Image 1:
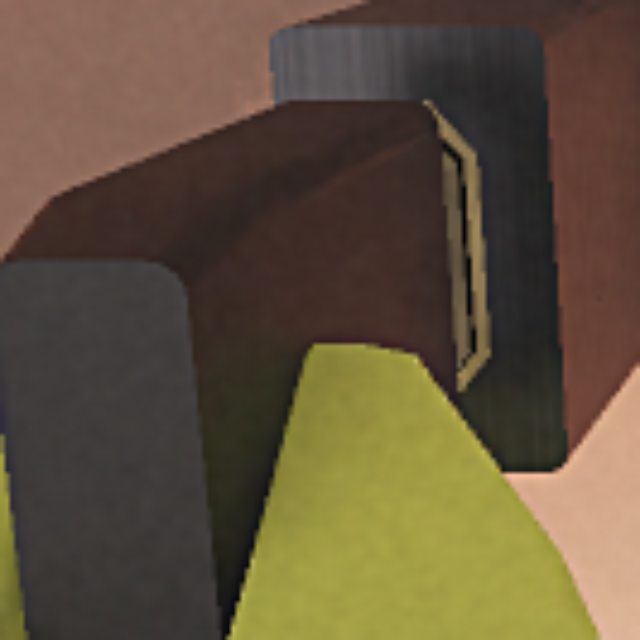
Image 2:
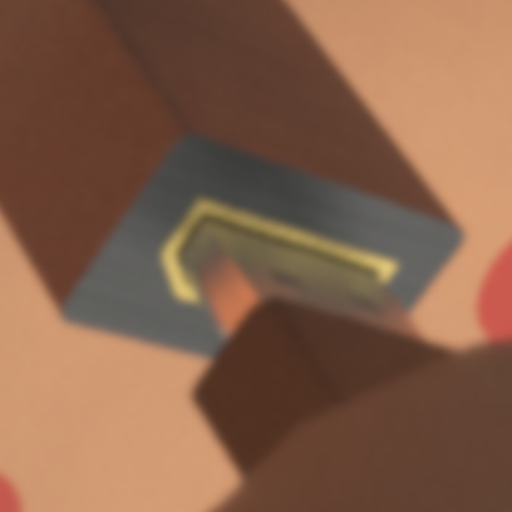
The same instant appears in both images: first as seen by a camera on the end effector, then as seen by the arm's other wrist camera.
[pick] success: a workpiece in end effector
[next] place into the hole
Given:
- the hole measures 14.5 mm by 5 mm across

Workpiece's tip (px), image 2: (273, 275)
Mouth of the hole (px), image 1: (421, 255)
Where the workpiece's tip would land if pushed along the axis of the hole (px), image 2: (272, 273)
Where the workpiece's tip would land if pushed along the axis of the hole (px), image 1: (421, 258)
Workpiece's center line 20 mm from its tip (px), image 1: (299, 347)
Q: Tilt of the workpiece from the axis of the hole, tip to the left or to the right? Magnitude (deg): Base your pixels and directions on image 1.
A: 0 degrees
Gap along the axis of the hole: 0 mm
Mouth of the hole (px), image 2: (273, 274)
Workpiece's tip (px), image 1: (421, 258)
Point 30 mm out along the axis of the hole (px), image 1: (221, 402)
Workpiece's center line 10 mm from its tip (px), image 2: (348, 385)
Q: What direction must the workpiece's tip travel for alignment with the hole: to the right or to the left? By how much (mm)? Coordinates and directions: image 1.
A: 0 mm
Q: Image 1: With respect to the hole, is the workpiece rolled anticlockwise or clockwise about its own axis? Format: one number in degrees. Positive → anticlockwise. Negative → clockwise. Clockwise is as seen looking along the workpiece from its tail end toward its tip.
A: 0
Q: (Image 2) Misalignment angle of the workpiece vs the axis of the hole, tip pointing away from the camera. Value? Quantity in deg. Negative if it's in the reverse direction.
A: 0
